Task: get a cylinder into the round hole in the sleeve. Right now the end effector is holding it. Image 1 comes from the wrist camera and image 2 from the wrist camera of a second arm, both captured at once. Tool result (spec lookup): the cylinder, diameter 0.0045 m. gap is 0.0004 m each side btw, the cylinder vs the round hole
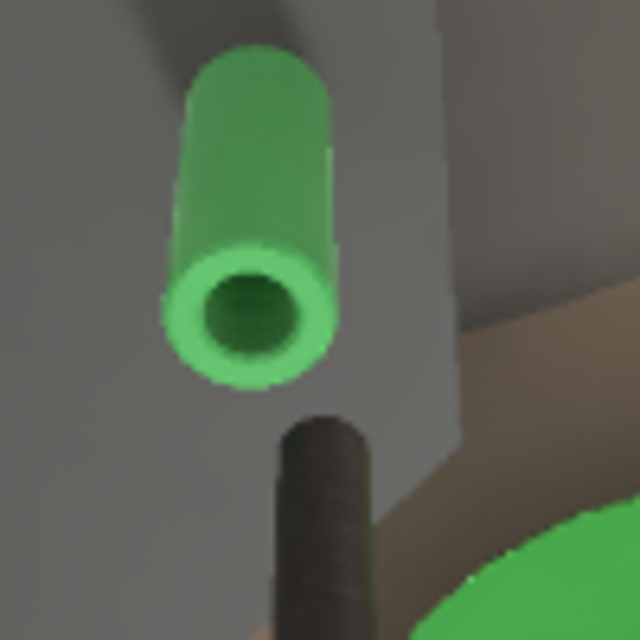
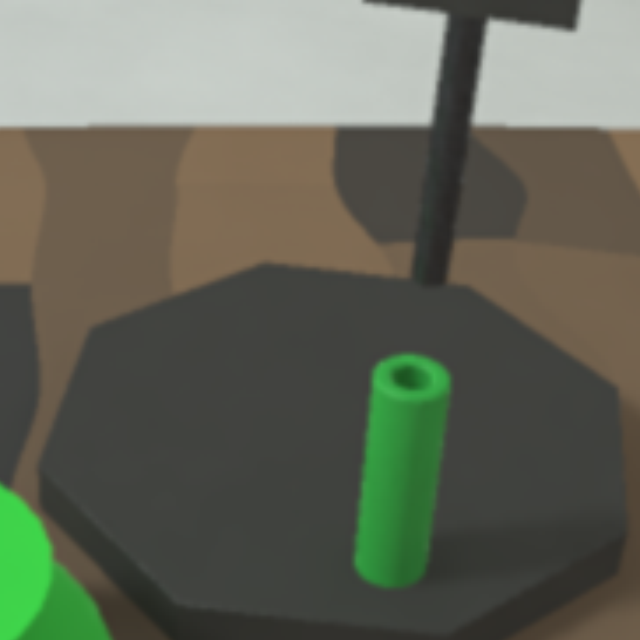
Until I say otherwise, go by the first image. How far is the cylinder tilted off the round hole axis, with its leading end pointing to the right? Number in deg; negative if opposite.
0
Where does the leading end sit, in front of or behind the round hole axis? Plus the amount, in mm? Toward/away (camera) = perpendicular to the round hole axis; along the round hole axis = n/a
in front, 0.8 mm
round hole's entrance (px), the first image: (249, 316)
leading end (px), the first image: (323, 452)
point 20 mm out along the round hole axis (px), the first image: (242, 493)
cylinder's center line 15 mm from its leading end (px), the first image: (324, 606)
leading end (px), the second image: (428, 278)
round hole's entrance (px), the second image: (412, 376)
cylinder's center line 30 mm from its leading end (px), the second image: (463, 43)
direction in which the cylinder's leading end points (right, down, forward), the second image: [-0.13, 0.79, 0.60]
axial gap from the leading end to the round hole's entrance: 17.0 mm
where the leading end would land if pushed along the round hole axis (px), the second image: (414, 395)
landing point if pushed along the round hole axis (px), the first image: (320, 305)
